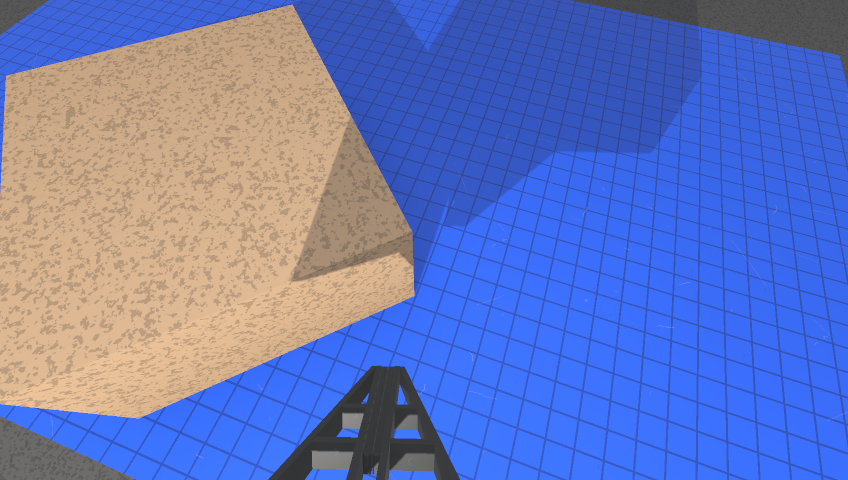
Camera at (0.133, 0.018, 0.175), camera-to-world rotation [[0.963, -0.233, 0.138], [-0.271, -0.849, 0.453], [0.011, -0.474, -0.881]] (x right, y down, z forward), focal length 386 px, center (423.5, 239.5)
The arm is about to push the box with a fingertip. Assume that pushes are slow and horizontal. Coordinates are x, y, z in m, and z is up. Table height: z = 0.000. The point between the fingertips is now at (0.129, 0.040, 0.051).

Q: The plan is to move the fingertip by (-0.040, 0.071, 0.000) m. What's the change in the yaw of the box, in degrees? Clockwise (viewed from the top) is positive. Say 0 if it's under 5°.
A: 0
